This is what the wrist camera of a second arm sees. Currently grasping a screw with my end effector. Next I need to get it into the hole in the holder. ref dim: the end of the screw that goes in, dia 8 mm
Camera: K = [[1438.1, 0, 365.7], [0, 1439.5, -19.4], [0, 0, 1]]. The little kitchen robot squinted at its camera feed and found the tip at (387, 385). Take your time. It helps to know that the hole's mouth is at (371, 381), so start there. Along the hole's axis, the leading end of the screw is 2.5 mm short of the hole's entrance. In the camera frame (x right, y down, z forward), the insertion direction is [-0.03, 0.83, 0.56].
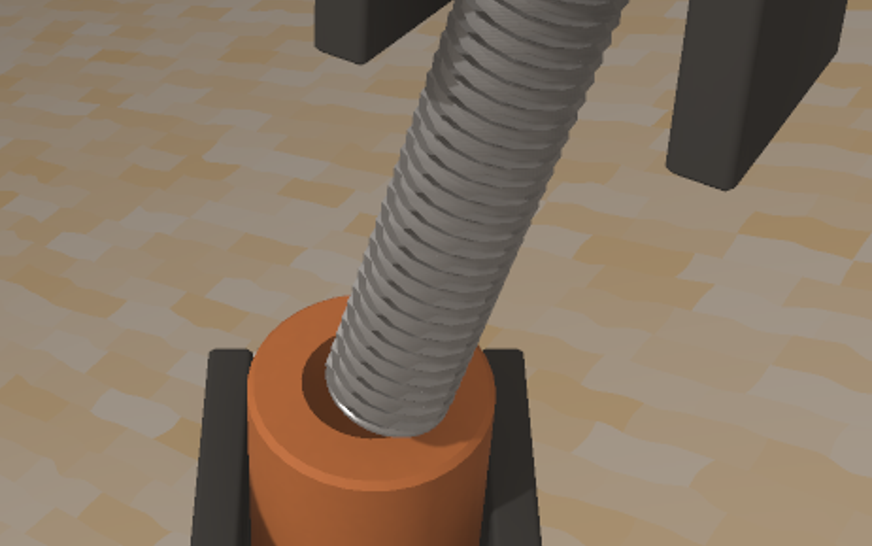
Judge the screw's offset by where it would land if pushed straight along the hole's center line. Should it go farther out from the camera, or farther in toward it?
Farther out from the camera, 2 mm.

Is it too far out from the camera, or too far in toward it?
Too far in toward the camera, 2 mm.

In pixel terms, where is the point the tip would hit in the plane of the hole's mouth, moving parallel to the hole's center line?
(386, 413)

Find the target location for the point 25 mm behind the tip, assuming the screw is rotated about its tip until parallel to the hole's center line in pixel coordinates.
(405, 47)

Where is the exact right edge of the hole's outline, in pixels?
(441, 384)

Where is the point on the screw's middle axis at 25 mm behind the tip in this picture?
(514, 62)

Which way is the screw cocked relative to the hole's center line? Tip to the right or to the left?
left

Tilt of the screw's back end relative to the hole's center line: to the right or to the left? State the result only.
right

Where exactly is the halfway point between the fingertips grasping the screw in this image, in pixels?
(577, 52)
